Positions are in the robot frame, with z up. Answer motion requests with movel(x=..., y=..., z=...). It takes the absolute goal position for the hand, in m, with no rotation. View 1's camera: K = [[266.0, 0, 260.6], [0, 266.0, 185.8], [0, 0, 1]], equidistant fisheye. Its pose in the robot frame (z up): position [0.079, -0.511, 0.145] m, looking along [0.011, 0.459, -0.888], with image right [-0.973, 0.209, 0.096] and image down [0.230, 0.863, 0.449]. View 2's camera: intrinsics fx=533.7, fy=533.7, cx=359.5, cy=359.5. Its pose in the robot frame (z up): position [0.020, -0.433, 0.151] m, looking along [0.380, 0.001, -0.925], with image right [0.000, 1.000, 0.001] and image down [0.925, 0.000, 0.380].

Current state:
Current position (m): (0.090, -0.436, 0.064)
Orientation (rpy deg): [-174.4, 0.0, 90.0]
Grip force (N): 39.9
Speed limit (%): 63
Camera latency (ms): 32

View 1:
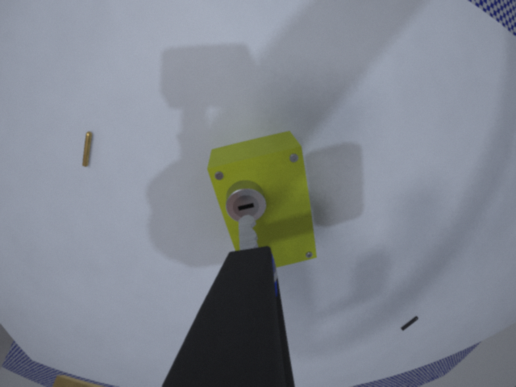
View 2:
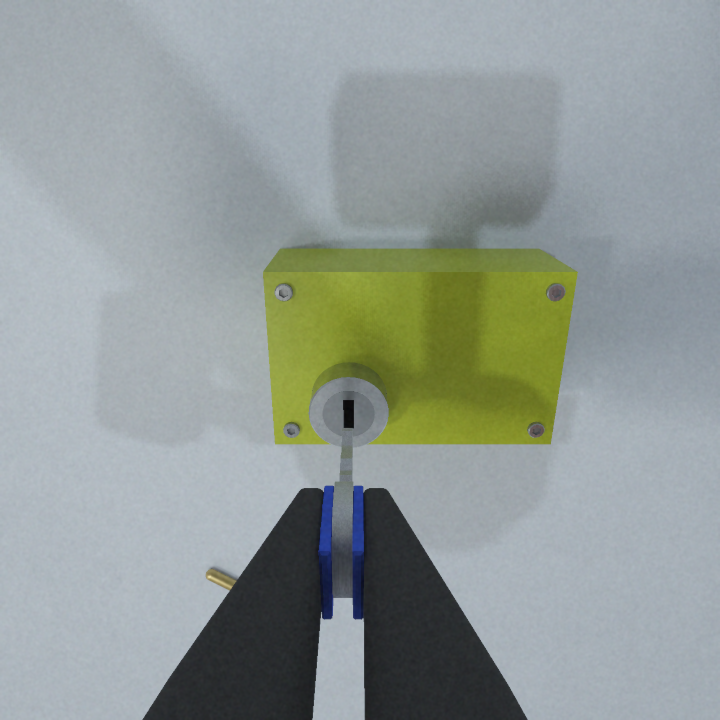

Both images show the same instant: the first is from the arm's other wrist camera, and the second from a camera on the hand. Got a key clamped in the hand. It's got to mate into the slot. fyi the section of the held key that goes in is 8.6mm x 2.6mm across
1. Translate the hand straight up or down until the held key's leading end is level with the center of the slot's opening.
movel(x=0.090, y=-0.436, z=0.053)
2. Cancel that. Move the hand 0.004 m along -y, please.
movel(x=0.090, y=-0.440, z=0.064)
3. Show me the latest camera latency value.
32 ms
